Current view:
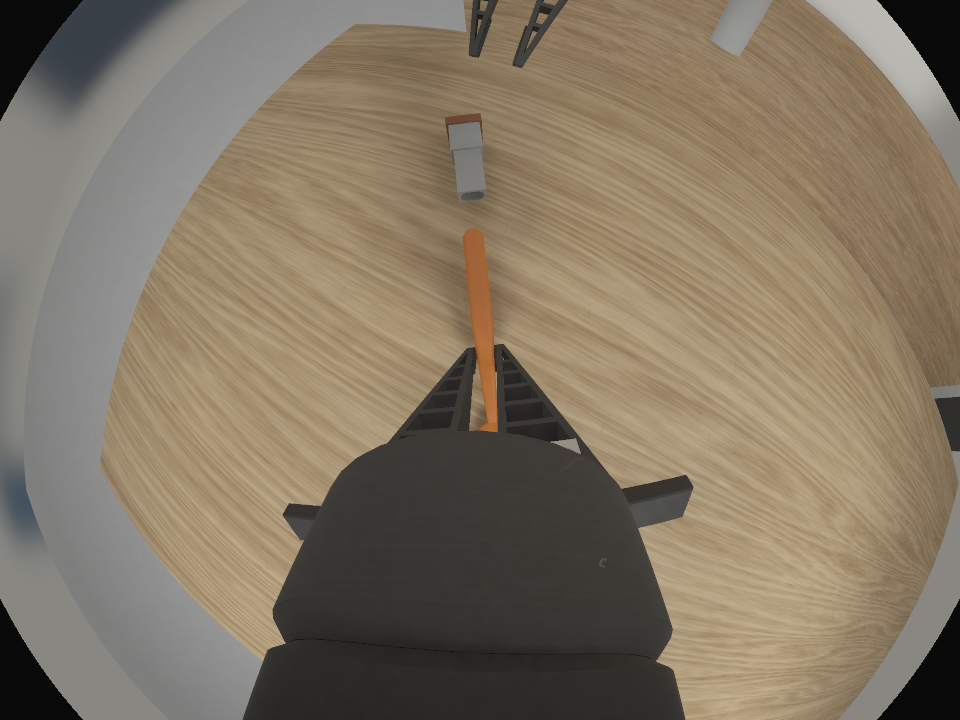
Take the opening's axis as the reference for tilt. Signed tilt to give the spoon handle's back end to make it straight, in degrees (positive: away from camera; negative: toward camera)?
-6°
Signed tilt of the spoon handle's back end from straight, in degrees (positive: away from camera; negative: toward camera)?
+6°
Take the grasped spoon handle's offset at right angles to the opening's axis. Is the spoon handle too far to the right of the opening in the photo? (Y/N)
N
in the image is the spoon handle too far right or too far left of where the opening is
too far left
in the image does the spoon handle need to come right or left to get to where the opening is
right
